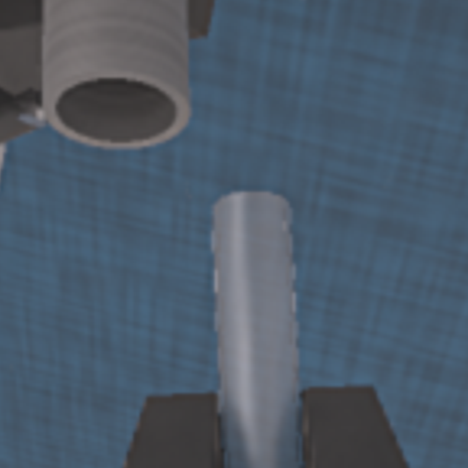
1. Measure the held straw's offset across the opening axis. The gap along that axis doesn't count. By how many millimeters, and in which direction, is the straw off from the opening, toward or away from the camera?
7 mm away from the camera
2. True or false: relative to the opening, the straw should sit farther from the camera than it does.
False
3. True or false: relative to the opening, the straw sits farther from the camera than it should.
True
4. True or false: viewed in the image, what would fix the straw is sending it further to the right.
False
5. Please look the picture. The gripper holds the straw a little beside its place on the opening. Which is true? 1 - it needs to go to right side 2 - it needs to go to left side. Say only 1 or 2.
2
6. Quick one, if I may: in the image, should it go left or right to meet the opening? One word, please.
left
